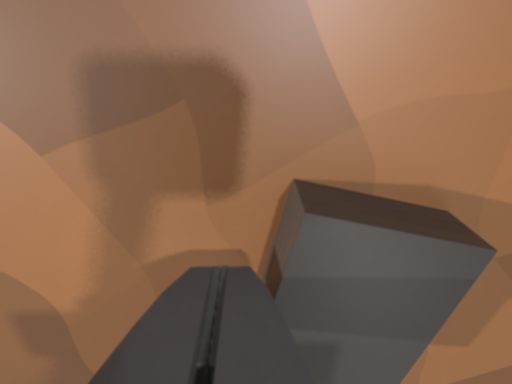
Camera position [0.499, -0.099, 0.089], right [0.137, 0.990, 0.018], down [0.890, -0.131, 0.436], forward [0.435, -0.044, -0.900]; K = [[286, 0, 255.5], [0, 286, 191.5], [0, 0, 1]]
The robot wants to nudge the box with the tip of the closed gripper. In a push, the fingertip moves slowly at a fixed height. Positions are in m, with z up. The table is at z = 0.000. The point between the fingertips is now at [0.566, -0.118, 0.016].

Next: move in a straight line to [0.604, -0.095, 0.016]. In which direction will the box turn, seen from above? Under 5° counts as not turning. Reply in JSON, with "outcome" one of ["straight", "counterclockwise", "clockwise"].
{"outcome": "counterclockwise"}

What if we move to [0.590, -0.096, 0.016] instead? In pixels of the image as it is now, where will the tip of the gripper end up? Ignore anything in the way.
[294, 322]
